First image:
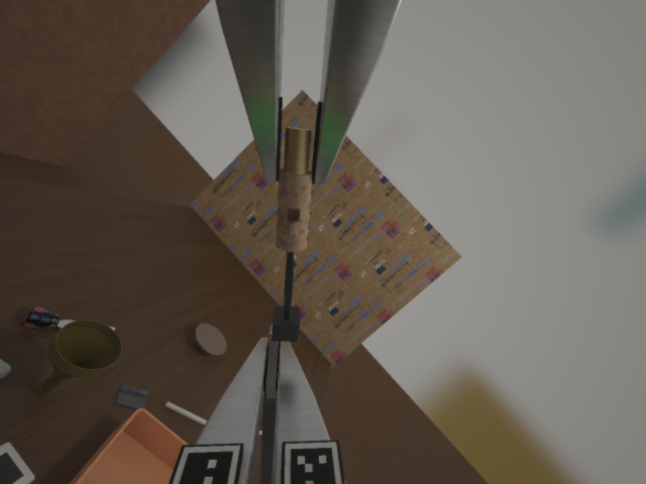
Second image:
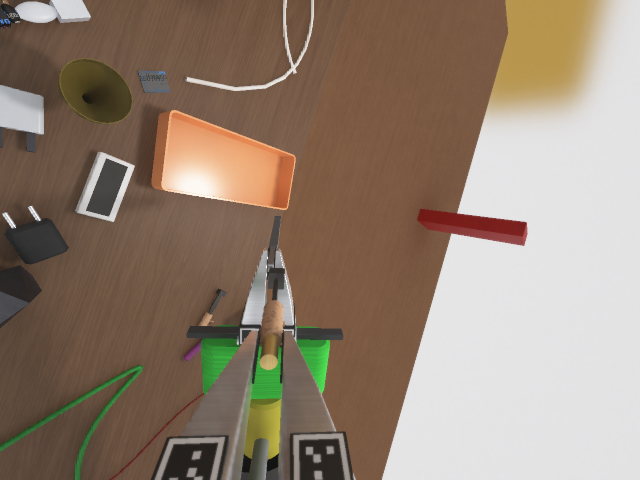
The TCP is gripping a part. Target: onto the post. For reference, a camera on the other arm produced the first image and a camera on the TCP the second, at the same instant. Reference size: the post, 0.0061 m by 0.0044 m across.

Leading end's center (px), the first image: (285, 331)
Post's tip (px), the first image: (274, 328)
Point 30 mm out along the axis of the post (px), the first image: (276, 270)
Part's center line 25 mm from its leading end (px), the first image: (288, 283)
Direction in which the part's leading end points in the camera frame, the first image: [-0.10, 0.91, 0.41]
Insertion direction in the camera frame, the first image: [-0.10, 0.93, 0.37]
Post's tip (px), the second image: (270, 268)
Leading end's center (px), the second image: (276, 275)
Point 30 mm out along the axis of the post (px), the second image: (267, 287)
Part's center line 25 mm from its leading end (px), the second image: (275, 293)
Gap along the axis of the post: 2.0 mm
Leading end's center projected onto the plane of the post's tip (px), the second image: (276, 274)
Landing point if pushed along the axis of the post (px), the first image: (285, 334)
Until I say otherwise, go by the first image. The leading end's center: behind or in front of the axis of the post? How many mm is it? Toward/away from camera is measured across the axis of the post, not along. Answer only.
In front, 4.5 mm
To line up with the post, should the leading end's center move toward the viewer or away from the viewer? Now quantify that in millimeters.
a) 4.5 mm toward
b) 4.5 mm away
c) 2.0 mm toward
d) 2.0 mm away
b
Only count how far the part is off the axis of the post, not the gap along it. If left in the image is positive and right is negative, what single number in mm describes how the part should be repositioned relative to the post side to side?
+5.2 mm
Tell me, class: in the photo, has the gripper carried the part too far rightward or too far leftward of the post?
It has carried it too far rightward.
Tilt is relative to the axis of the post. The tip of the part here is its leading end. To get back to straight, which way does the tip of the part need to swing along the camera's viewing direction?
Toward the camera
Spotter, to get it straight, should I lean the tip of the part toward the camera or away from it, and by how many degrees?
Toward the camera, 3°
